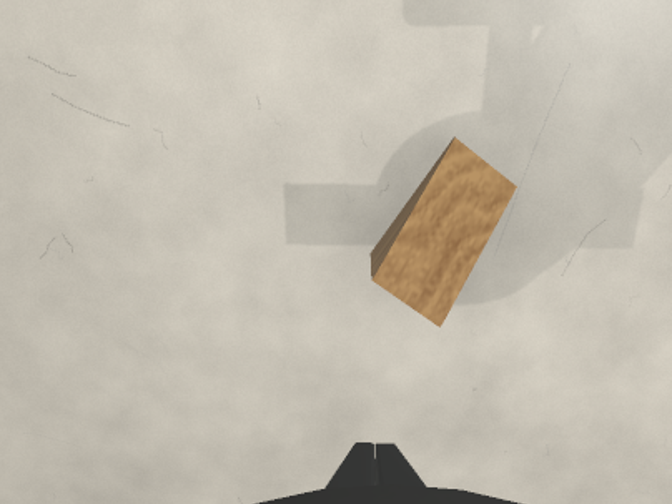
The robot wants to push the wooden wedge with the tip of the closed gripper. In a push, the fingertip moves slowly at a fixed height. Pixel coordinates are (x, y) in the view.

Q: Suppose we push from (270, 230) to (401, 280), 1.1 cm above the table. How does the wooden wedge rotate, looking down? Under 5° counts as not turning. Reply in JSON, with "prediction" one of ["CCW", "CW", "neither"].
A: {"prediction": "CCW"}
